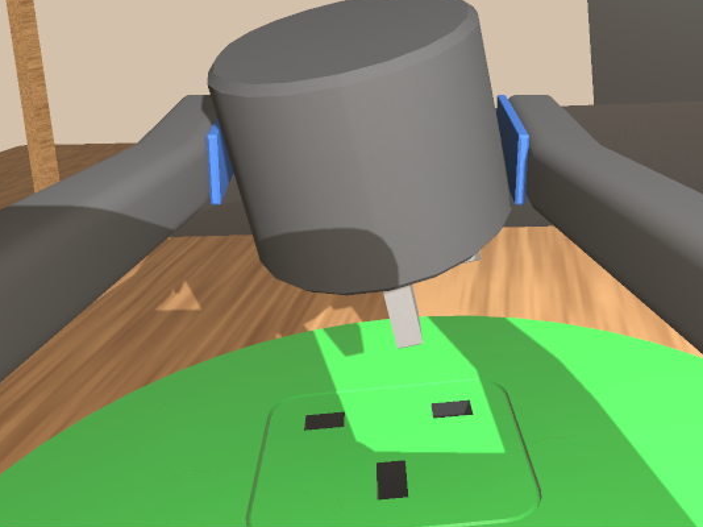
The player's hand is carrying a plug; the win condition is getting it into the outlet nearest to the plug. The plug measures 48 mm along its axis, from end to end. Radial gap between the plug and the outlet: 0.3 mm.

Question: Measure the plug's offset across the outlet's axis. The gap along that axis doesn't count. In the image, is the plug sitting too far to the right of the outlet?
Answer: Yes
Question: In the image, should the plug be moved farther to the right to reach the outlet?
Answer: No
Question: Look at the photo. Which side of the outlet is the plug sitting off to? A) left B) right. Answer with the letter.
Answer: B
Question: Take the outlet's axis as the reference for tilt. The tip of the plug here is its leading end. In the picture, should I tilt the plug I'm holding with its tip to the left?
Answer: Yes
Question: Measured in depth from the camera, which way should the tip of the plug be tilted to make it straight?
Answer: Toward the camera
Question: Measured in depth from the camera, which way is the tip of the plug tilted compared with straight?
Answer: Away from the camera
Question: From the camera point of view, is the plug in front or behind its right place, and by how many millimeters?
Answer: Behind, 6 mm
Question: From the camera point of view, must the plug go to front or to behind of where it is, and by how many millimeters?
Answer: To front, 6 mm
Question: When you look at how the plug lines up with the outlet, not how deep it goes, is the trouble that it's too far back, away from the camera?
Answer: Yes
